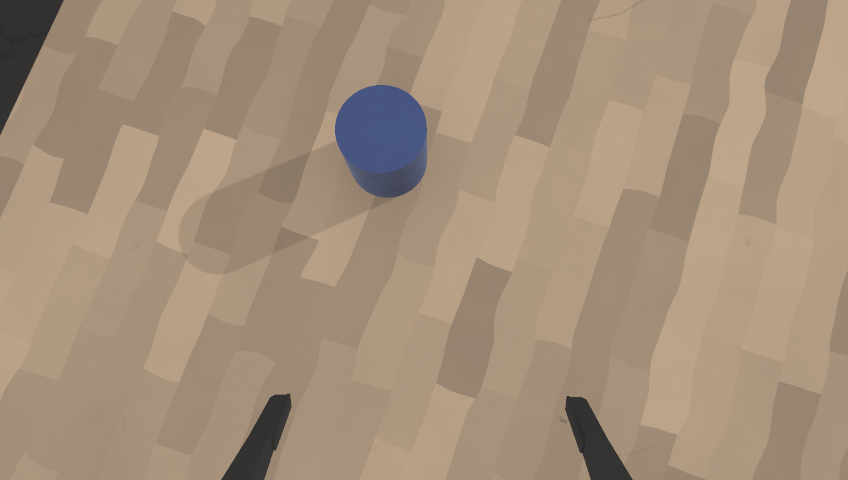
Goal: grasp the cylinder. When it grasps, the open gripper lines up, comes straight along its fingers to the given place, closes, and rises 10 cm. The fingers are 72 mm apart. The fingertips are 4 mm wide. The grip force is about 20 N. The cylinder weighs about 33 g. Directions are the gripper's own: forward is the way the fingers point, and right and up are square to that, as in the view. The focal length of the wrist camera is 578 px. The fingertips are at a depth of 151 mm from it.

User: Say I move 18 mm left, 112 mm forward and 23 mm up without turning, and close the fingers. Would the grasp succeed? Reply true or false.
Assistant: false

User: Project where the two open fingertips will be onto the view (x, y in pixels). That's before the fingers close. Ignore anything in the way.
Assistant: (303, 195) and (470, 196)

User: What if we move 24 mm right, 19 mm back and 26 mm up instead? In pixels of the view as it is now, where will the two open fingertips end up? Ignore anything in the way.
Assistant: (370, 355) and (707, 358)

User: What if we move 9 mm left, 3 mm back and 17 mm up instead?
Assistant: (247, 350) and (538, 353)

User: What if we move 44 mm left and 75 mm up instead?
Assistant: (62, 111) and (393, 112)

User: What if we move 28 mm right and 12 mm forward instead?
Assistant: (399, 374) and (655, 376)
